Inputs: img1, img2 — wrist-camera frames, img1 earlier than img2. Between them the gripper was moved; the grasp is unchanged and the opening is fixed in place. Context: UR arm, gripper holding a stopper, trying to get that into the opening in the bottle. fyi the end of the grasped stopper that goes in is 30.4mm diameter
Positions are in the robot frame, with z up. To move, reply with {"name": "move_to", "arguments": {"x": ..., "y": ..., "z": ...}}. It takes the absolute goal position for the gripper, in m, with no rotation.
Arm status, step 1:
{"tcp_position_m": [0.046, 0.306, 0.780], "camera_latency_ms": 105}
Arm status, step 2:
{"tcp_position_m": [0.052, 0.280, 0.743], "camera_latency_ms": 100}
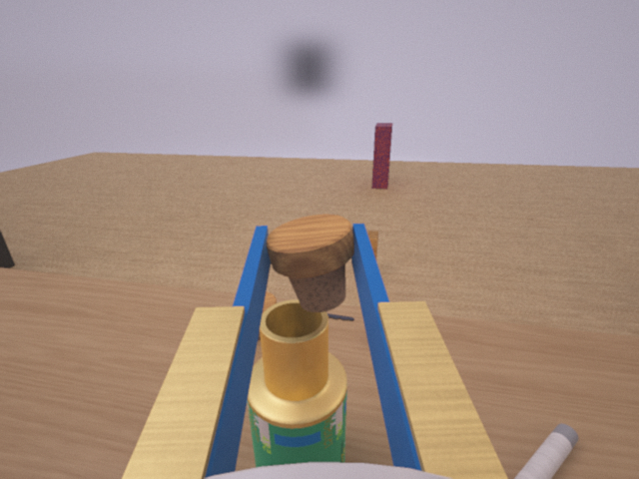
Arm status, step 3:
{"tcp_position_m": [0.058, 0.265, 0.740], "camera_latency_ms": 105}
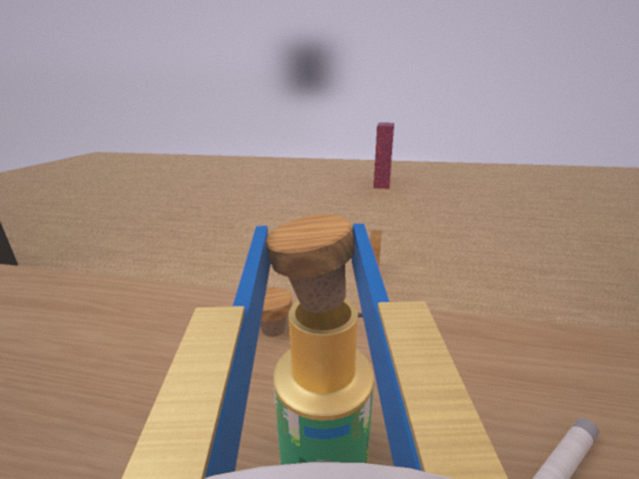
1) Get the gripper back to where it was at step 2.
{"name": "move_to", "arguments": {"x": 0.052, "y": 0.280, "z": 0.743}}
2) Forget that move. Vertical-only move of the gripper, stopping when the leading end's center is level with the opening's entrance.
{"name": "move_to", "arguments": {"x": 0.058, "y": 0.265, "z": 0.731}}
